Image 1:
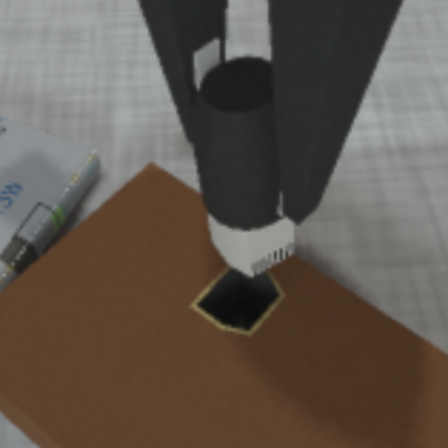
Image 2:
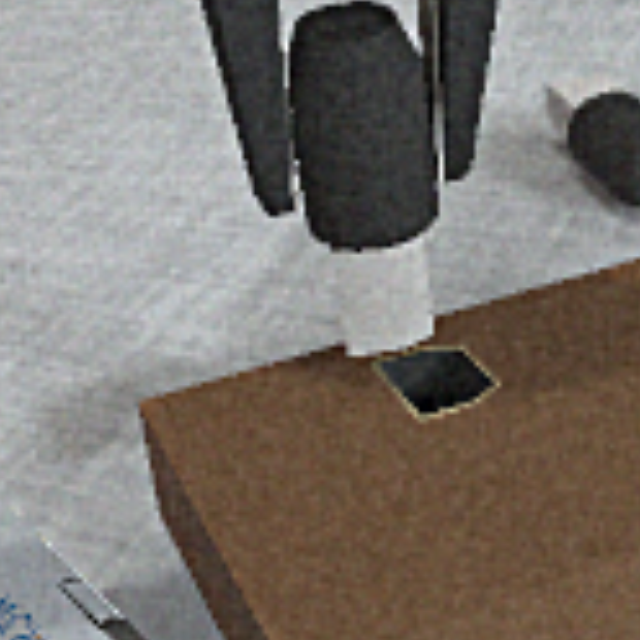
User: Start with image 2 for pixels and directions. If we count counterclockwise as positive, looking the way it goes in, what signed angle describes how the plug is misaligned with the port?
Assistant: -20°
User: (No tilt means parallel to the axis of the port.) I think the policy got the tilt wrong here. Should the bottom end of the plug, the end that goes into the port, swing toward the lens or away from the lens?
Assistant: toward
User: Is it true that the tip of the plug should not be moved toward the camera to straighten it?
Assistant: No
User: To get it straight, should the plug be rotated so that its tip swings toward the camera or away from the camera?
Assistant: Toward the camera
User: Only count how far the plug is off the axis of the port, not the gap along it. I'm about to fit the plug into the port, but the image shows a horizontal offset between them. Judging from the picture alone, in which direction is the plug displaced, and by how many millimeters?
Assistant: Left, 6 mm.
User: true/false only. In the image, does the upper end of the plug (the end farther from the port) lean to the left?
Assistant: true
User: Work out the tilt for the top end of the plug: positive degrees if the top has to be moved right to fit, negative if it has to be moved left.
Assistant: +4°
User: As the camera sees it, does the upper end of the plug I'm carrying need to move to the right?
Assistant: Yes
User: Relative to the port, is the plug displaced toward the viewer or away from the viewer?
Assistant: Away from the viewer
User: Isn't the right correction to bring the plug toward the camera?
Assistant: Yes
